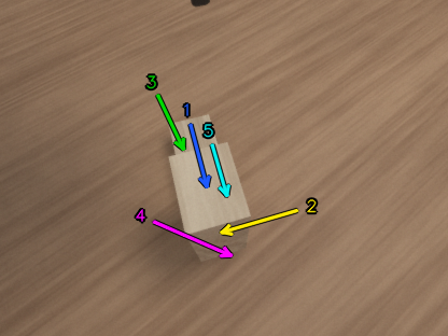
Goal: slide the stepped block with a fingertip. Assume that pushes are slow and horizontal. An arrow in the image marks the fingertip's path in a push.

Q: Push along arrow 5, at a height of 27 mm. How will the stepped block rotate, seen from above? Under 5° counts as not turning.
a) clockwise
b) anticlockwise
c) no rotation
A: a

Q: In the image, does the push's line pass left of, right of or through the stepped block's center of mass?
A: Right of it

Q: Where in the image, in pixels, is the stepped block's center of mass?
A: (208, 193)

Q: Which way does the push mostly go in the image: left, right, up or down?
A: down

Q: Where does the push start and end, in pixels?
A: From (212, 145) to (226, 195)
